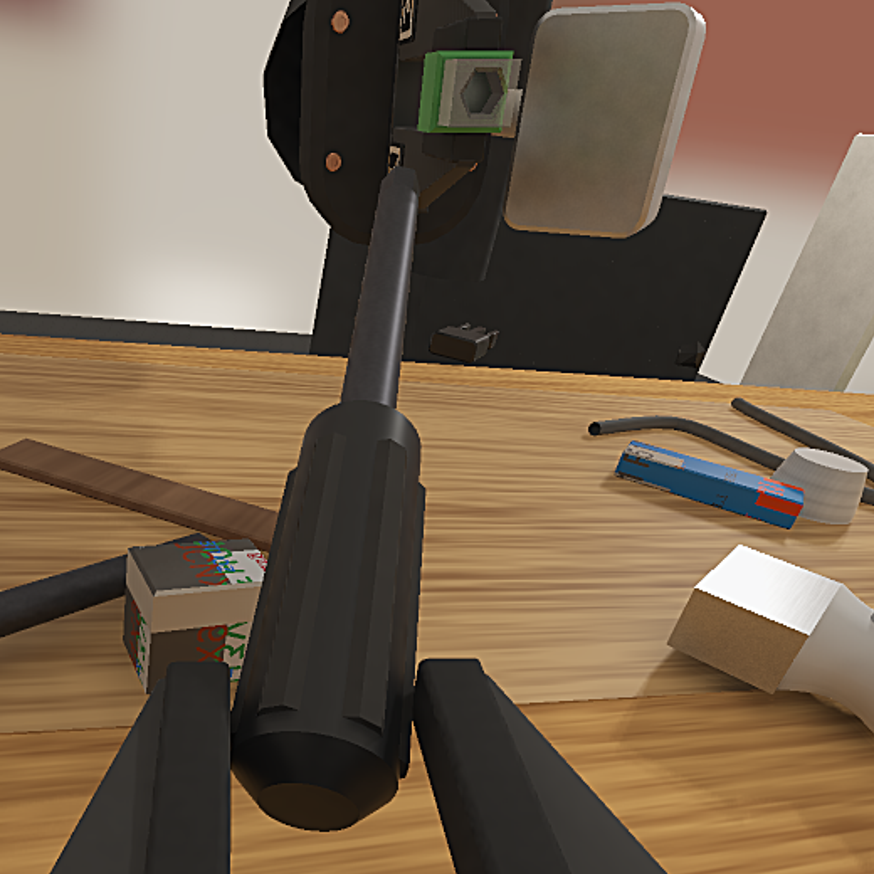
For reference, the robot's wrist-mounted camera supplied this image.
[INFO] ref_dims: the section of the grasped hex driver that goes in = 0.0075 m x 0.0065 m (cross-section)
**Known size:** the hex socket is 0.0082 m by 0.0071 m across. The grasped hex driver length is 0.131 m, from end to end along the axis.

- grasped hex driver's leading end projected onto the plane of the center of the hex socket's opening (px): (389, 178)
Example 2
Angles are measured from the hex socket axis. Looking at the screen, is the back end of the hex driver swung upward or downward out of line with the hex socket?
downward
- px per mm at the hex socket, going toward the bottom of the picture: 6.2
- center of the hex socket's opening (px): (484, 93)
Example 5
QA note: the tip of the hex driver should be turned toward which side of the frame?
Left
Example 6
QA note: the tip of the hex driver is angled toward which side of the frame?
Right
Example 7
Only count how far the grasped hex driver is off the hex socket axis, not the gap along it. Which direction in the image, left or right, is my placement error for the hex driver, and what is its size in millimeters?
Left, 17.3 mm
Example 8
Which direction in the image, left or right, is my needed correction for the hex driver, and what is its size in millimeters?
Right, 17.3 mm
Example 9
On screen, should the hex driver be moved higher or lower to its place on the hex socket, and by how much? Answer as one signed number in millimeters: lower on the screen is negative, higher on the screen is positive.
+14.6 mm
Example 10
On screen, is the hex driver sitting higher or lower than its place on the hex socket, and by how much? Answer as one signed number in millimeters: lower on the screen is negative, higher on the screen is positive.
-14.6 mm
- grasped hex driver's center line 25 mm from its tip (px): (392, 243)
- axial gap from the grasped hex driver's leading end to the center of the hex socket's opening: 12.6 mm
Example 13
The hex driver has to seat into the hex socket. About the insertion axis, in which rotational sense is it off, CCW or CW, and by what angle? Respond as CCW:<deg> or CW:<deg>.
CW:8.6
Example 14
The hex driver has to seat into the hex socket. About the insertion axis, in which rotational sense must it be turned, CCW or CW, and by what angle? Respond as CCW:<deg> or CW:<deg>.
CCW:8.6
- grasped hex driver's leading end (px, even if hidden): (400, 184)
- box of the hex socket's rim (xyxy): [464, 71, 504, 114]
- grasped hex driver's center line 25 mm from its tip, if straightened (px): (428, 200)
